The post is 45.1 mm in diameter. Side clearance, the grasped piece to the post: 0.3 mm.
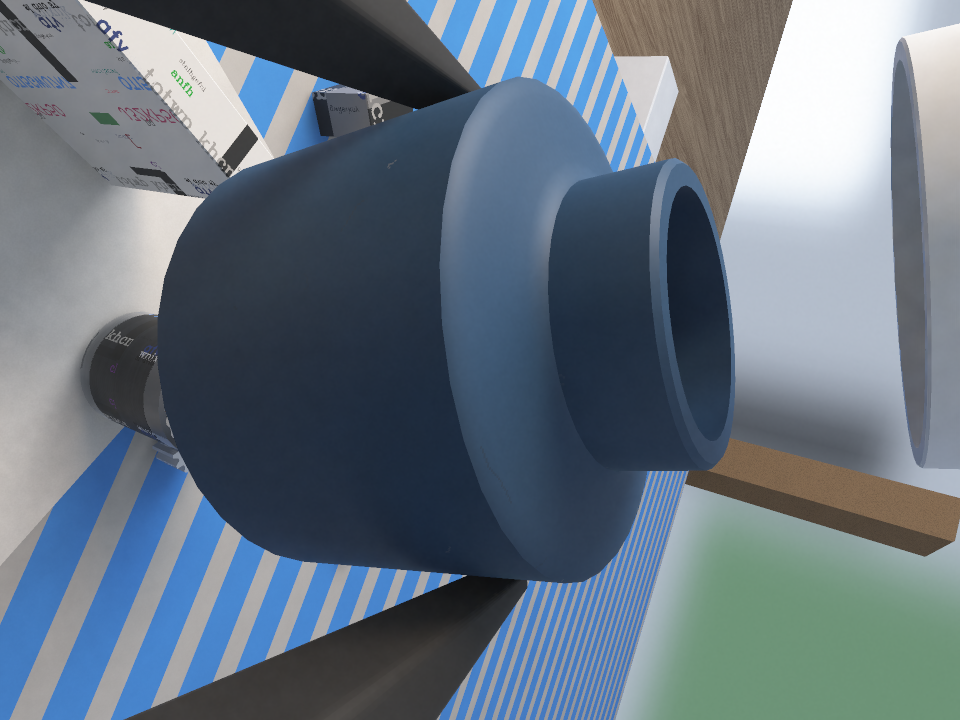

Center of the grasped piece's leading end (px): (905, 259)
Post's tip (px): (703, 313)
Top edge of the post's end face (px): (686, 164)
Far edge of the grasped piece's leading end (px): (893, 263)
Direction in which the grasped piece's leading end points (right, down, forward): [-0.88, 0.05, 0.48]
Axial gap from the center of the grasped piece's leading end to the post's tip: 25.2 mm
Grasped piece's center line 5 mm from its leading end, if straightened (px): (955, 252)
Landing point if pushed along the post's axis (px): (694, 288)
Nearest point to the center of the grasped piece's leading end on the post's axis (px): (907, 288)

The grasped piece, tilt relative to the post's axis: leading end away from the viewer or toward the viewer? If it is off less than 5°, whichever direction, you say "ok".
ok

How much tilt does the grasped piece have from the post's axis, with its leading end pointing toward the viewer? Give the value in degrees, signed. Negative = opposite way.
+2

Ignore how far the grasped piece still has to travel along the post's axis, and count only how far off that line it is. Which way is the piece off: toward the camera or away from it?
Toward the camera, 3.9 mm.

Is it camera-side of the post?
Yes.

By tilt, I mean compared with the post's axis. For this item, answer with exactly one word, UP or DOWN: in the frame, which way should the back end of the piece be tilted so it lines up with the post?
UP

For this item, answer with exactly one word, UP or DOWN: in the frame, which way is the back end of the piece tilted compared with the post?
DOWN
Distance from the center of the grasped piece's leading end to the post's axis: 5.4 mm
